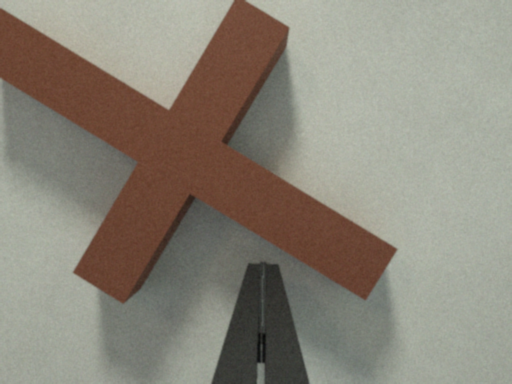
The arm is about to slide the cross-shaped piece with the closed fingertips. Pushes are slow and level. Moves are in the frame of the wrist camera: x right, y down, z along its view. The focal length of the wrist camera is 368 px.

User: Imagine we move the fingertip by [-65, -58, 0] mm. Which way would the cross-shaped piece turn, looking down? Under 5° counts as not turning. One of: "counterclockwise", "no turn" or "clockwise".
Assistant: clockwise
